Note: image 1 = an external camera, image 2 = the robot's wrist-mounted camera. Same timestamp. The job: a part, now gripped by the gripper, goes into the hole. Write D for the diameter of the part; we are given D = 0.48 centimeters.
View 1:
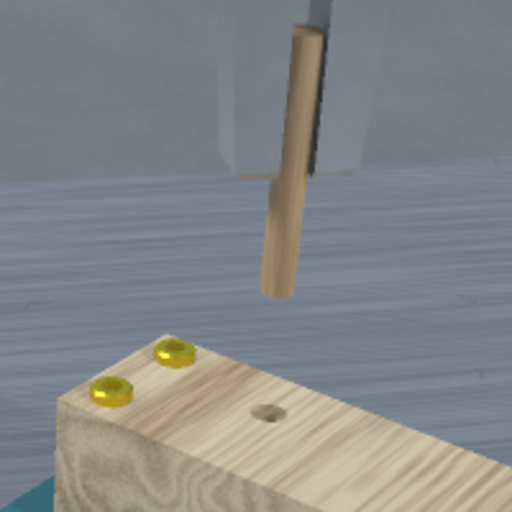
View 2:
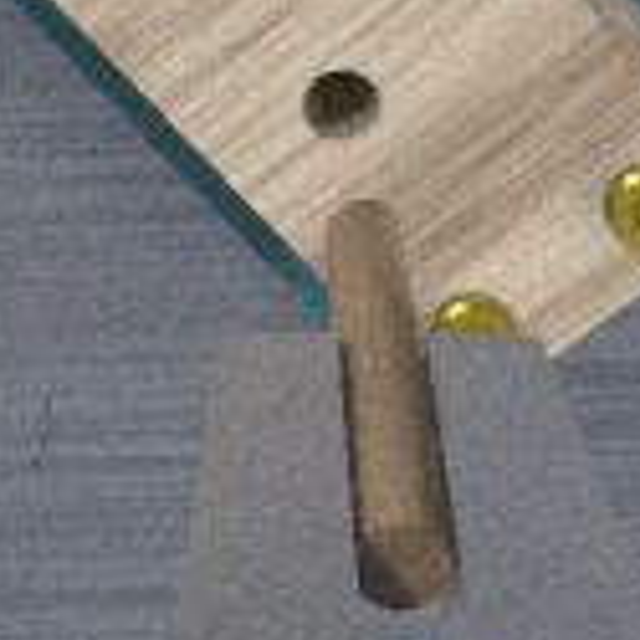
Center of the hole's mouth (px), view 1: [269, 411]
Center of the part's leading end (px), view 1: [276, 290]
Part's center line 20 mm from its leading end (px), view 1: [291, 155]
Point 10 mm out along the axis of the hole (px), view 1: [275, 350]
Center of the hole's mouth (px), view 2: [340, 107]
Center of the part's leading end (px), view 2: [363, 234]
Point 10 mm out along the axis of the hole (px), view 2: [346, 169]
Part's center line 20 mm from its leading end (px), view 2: [381, 392]
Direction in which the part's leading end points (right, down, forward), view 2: [0.01, -0.41, 0.91]
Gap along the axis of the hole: 19.3 mm
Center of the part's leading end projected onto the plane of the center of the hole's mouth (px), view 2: [349, 108]
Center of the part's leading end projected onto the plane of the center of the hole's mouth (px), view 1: [264, 411]
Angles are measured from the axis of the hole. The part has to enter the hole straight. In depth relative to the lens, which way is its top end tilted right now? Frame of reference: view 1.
Toward the lens
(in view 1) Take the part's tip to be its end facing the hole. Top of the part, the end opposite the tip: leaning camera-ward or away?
Camera-ward
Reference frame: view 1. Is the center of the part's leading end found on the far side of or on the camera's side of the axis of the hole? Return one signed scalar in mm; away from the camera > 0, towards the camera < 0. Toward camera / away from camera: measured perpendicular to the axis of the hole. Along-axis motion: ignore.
-0.1
